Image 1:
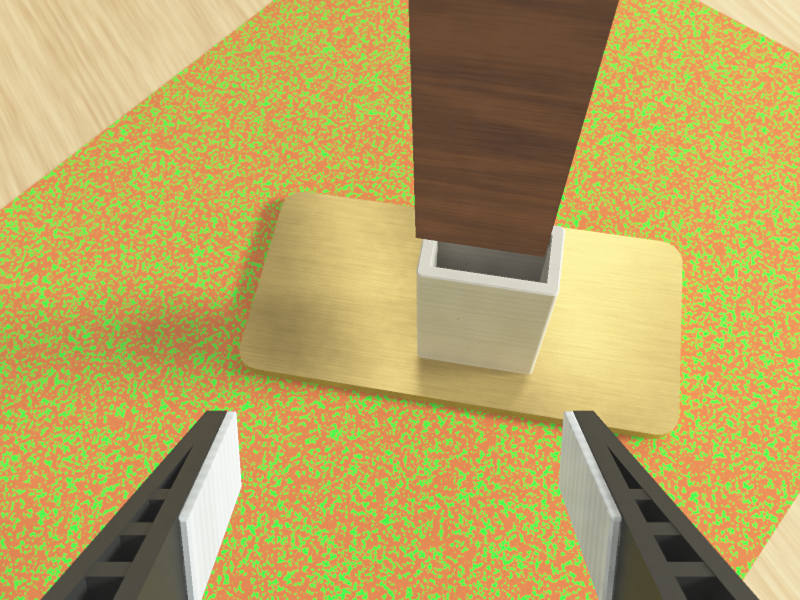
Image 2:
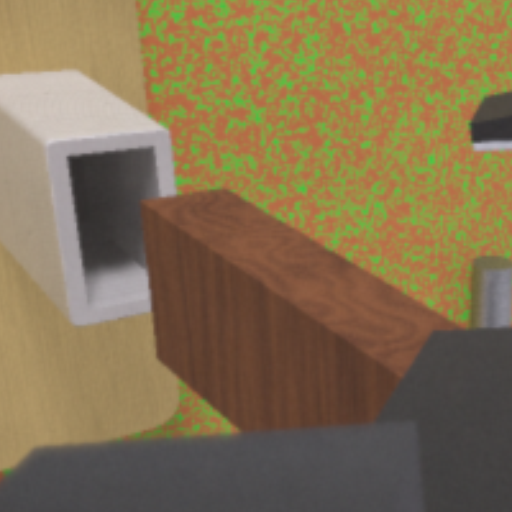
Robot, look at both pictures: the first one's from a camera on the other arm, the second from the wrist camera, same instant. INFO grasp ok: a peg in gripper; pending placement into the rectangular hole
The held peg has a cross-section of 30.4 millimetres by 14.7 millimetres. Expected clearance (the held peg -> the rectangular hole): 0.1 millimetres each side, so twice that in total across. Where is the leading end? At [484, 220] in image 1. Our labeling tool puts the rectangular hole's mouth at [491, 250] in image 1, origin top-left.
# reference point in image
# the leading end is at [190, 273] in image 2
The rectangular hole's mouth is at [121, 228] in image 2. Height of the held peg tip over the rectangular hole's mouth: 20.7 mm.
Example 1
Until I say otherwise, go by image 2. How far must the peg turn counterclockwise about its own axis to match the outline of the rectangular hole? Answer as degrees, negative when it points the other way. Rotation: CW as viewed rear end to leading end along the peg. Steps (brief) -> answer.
Across its leading end, its midline runs from [148, 282] to [230, 265]
Matched to the rectangular hole, that would run from [148, 282] to [230, 264]
So it's rolled about 0°
Final answer: 0

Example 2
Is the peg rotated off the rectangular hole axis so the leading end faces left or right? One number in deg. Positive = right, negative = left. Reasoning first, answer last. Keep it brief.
Leading end at [190, 273]
50 mm back along its center line: [333, 377]
If it were straight, that would be at [316, 381]
The difference has a component of 18.2 px right
At about 6.61 px/mm, that's 18.2 / 6.61 = 2.8 mm
Its rear end leans asin(2.8 / 50) = 3° that way, so its leading end points left
Final answer: -3

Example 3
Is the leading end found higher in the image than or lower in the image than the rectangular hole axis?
Lower

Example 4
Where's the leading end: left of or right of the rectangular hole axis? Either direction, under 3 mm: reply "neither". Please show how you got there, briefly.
Leading end at [190, 273], rectangular hole at [121, 228]
Gap along the axis ≈ 20.7 mm
Pushed straight in, it lands at [149, 238]
Its miss has a component of 24.7 px right
Scale that way ≈ 5.64 px/mm
Offset = 24.7 / 5.64 = 4.4 mm
Final answer: Right
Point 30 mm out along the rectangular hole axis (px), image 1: [502, 182]
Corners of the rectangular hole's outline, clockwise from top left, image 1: [438, 218], [552, 234], [547, 283], [429, 266]
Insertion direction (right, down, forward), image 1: [0.02, 0.46, 0.89]
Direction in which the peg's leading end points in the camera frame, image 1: [0.03, 0.41, 0.91]
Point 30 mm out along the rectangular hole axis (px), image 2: [180, 281]
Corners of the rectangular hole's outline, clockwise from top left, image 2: [66, 155], [154, 146], [170, 294], [88, 310]
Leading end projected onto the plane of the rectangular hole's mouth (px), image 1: [478, 264]

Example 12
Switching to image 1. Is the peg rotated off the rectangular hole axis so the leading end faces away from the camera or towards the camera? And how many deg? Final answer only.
3° away

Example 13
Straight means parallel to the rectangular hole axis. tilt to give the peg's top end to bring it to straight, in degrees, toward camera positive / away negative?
-3°

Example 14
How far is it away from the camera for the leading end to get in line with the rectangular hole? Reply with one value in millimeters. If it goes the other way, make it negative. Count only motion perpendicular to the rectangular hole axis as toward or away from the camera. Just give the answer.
4.8

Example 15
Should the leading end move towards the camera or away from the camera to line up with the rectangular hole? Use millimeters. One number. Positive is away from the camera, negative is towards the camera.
4.8
